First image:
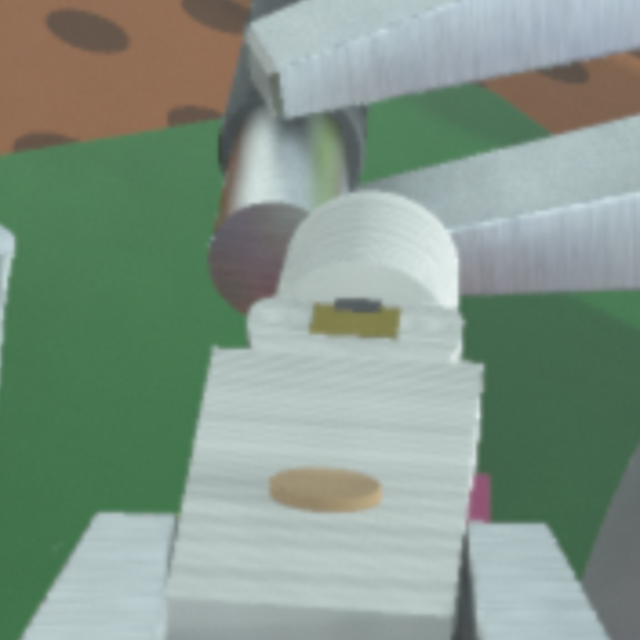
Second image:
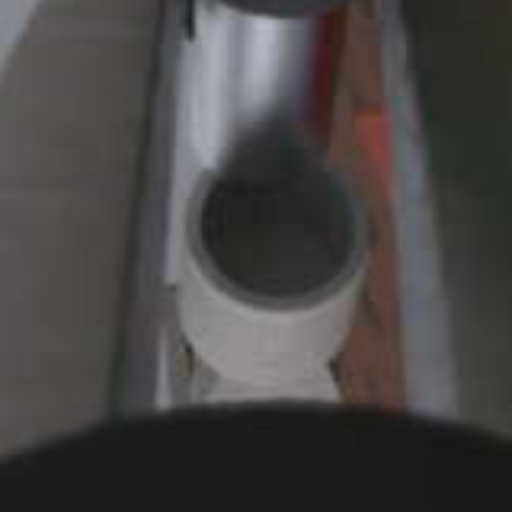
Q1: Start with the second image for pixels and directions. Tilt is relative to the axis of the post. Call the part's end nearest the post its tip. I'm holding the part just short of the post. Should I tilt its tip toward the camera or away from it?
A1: Away from the camera.

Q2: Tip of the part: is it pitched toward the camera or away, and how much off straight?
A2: Toward, 2°

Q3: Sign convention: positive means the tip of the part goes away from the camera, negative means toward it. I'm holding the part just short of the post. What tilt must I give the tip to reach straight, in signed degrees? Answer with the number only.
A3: 2

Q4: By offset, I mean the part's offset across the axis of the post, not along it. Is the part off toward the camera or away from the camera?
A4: toward the camera

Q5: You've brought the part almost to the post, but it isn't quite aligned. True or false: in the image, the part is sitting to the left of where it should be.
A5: False

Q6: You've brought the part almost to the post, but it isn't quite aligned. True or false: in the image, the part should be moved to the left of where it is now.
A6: True

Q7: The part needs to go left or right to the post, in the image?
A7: Left
